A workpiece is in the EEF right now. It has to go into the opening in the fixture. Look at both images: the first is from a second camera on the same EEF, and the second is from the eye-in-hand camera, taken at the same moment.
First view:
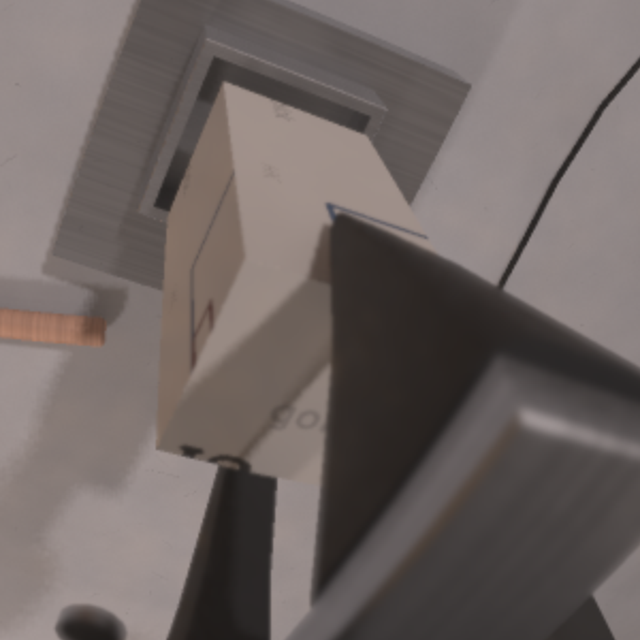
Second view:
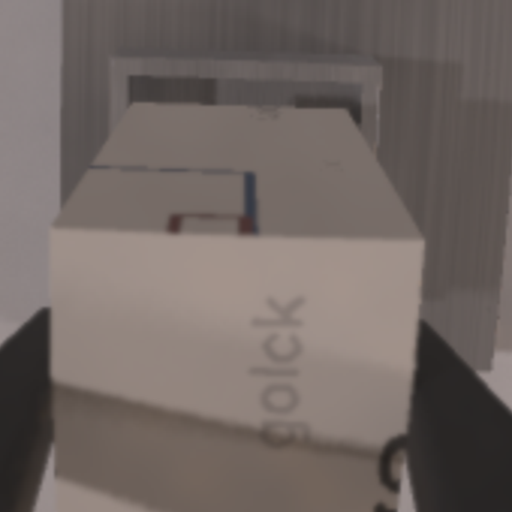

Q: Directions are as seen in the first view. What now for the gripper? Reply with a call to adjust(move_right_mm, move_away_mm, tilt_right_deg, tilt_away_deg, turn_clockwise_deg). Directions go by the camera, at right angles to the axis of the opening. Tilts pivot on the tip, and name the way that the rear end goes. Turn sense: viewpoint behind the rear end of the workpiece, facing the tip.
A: adjust(-0.4, 0.9, 0, 0, 0)
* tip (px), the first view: (266, 176)
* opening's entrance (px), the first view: (261, 162)
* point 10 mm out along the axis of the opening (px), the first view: (264, 176)
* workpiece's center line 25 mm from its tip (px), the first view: (276, 221)
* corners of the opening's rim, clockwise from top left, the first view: (213, 55), (371, 116), (303, 255), (153, 206)
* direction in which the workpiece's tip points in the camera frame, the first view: [-0.12, -0.36, 0.93]
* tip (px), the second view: (236, 209)
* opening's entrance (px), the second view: (241, 193)
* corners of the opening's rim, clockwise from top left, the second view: (128, 75), (362, 82), (349, 305), (125, 297)
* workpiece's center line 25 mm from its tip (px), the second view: (235, 248)
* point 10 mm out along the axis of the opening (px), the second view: (241, 206)
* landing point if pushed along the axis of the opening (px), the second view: (236, 194)
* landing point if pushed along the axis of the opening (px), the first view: (261, 158)
